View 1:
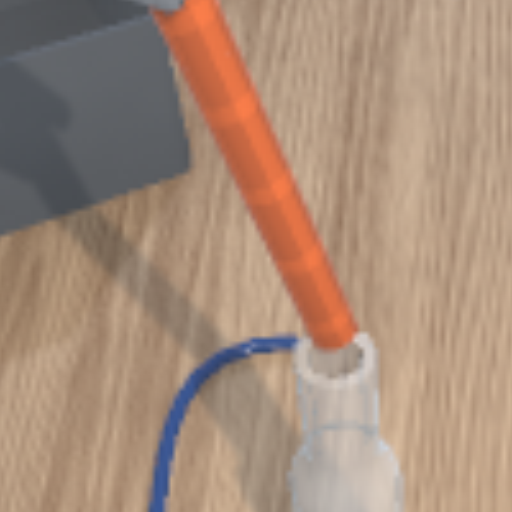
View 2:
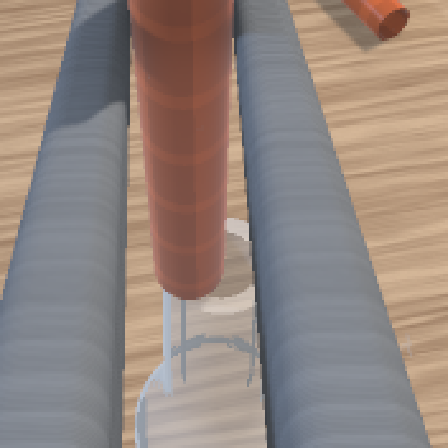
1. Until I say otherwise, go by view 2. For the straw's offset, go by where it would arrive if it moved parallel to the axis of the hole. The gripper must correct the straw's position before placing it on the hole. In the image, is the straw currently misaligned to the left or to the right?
To the left
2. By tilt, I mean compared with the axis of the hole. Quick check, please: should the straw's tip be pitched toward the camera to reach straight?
Yes
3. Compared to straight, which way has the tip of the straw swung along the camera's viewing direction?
Away from the camera
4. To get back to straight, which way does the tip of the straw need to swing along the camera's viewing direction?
Toward the camera
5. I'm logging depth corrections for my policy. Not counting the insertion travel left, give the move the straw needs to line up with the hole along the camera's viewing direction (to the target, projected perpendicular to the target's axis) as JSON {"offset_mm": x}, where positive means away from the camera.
{"offset_mm": 1.5}
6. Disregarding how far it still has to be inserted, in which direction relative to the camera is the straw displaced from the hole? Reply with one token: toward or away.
toward
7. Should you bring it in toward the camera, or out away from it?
Out away from it
